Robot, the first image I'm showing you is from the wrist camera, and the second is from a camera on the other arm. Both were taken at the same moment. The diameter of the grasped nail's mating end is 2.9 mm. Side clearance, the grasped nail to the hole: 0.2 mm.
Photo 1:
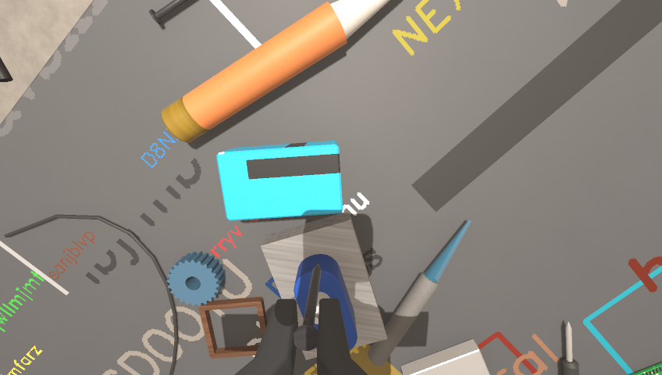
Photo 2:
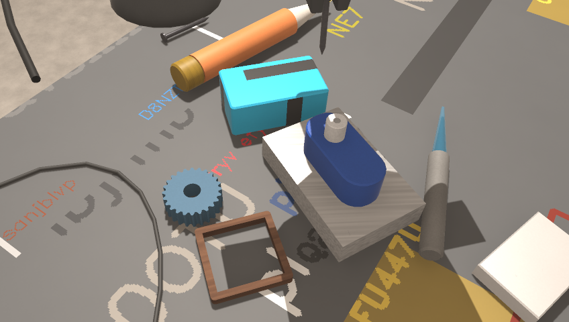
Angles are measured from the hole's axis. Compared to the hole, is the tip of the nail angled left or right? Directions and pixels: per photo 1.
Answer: Right.

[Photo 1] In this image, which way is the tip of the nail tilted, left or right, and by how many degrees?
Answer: Right, 2.0 degrees

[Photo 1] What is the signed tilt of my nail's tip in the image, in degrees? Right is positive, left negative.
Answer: 2.0°

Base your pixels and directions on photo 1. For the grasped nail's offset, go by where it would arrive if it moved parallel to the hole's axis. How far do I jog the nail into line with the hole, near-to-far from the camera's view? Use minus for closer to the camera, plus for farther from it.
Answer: +30.8 mm

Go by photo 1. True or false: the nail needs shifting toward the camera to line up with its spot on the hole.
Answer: False
